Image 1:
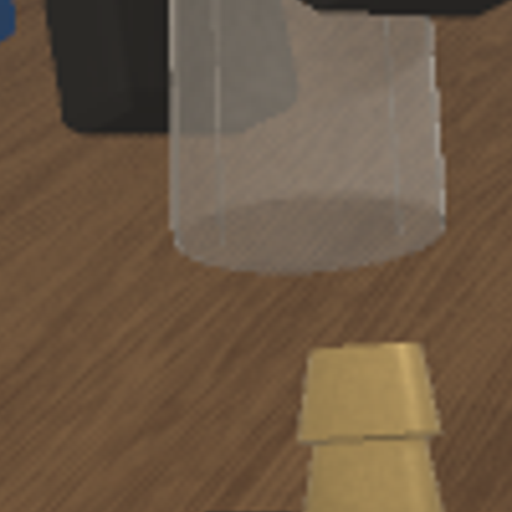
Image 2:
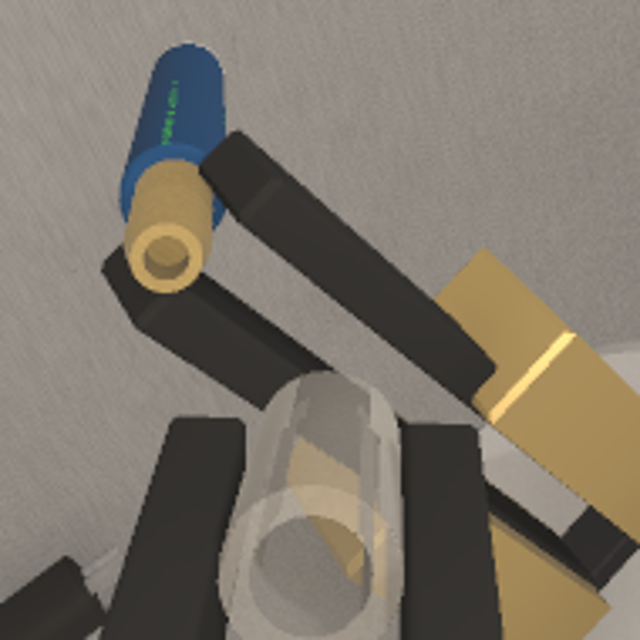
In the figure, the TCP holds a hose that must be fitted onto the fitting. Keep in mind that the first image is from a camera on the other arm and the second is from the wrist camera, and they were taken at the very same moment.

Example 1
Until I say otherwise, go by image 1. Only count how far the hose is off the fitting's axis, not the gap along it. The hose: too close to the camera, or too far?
Too close

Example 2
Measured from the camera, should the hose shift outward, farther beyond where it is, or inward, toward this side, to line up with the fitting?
Outward

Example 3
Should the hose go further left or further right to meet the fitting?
right

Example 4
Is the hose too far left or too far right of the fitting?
left

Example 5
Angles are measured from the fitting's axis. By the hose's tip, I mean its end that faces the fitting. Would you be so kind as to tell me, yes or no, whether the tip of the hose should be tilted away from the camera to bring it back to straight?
Yes

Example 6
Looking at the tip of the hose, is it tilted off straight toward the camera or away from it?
Toward

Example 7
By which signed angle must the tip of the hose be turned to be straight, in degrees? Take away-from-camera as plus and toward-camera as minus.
+10°
